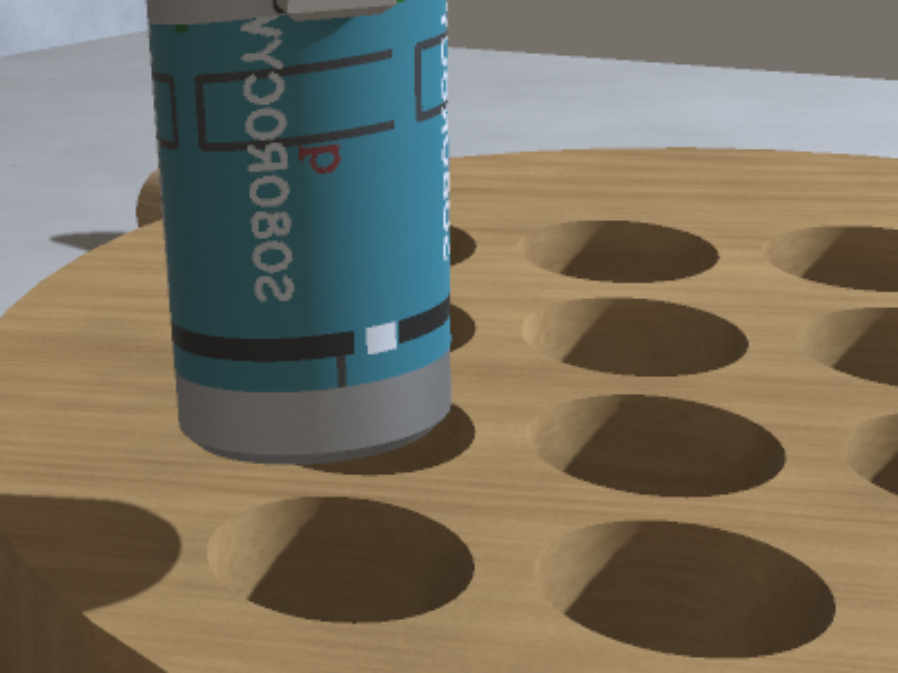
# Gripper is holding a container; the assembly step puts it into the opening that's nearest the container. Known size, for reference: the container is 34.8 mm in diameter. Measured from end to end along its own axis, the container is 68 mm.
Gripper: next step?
Swing the container's back end 7° right and 7° toward the camera, pivoting on its leading end. Move the container 4.8 mm right and 1.7 mm away from the camera. Then push it straight in.
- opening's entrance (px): (337, 555)
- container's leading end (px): (312, 426)
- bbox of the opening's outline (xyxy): [206, 496, 473, 623]
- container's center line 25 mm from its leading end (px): (304, 240)
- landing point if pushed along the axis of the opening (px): (301, 559)
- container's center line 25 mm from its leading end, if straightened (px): (327, 245)
